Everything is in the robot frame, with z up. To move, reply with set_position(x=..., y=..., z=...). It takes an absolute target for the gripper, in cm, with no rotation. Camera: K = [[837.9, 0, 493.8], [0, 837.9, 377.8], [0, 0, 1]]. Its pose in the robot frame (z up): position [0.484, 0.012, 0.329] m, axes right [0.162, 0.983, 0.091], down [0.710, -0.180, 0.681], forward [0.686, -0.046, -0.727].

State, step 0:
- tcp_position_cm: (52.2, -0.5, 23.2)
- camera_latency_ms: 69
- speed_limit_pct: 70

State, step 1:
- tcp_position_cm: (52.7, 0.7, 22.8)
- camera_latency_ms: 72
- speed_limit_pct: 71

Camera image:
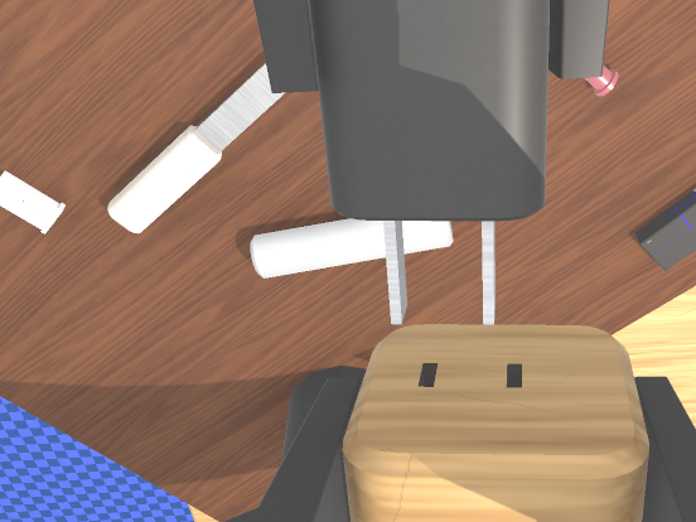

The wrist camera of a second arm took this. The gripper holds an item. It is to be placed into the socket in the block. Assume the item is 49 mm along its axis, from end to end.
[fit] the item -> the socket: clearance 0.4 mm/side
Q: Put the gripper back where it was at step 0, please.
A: set_position(x=52.2, y=-0.5, z=23.2)
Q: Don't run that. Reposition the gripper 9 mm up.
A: set_position(x=52.7, y=0.7, z=23.7)
